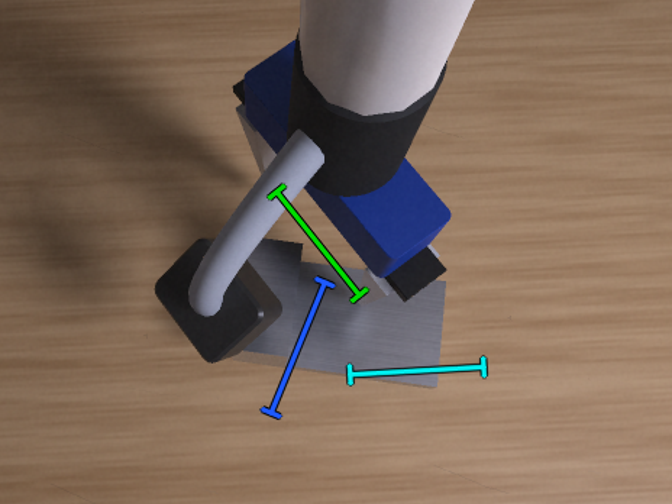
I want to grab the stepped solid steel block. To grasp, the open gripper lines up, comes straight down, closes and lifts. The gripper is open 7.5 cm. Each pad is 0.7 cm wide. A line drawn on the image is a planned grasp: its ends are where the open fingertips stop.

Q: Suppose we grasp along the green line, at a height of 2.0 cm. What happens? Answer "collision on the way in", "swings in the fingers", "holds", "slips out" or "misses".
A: misses
